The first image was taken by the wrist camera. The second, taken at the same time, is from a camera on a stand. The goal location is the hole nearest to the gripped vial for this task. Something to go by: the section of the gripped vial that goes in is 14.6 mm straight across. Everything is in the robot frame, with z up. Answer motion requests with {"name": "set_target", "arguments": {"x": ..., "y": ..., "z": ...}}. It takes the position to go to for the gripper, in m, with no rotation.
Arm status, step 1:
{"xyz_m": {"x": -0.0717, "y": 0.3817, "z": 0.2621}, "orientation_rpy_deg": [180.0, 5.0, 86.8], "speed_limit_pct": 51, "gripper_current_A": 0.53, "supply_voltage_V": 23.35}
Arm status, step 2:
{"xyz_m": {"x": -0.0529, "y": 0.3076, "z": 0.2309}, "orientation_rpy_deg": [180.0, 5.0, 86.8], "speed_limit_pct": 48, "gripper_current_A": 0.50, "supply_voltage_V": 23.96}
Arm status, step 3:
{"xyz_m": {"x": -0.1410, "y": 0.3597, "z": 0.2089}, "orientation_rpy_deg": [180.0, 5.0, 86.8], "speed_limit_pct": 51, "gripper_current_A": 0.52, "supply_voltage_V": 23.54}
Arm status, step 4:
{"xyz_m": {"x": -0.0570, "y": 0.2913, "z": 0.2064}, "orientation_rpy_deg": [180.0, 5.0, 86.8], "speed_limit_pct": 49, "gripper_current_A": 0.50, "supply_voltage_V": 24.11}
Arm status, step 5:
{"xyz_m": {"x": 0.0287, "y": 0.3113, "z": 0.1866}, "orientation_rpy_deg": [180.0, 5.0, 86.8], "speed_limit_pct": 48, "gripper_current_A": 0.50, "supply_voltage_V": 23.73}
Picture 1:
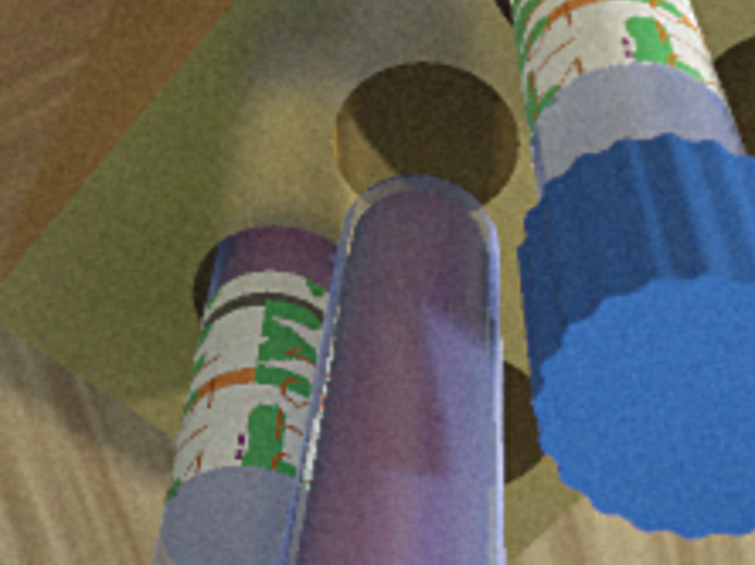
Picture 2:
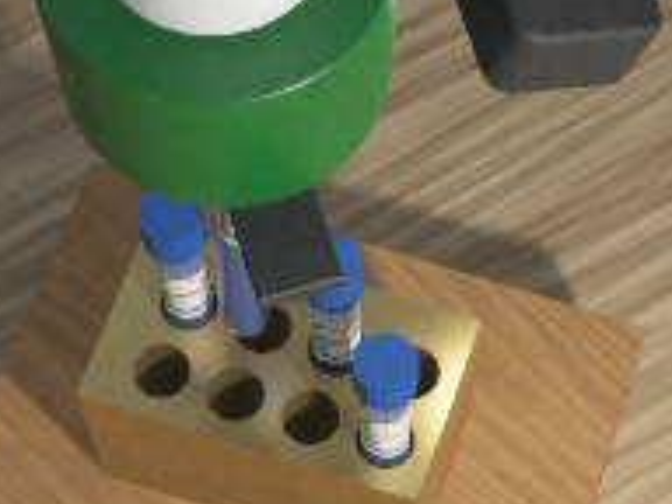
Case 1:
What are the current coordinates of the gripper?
{"x": 0.0287, "y": 0.3113, "z": 0.1866}
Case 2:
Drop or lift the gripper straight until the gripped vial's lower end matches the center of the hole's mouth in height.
{"name": "set_target", "arguments": {"x": 0.0287, "y": 0.3113, "z": 0.1788}}
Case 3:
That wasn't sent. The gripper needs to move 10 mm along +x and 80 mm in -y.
{"name": "set_target", "arguments": {"x": 0.0387, "y": 0.2313, "z": 0.1866}}
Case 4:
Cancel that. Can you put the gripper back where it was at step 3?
{"name": "set_target", "arguments": {"x": -0.1410, "y": 0.3597, "z": 0.2089}}
